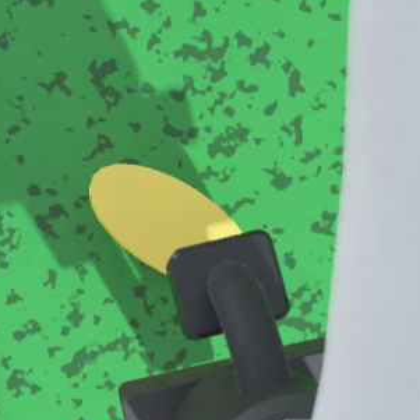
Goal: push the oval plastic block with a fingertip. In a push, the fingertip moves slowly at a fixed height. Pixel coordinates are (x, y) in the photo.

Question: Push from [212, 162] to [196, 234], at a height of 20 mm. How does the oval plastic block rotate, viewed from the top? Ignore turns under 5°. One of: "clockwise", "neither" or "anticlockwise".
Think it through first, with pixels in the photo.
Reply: In the photo, it goes mostly down.
The center of mass is at [168, 227].
The push's line passes right of the center of mass.
Pushing down, right of the center of mass, turns it clockwise.
Answer: clockwise
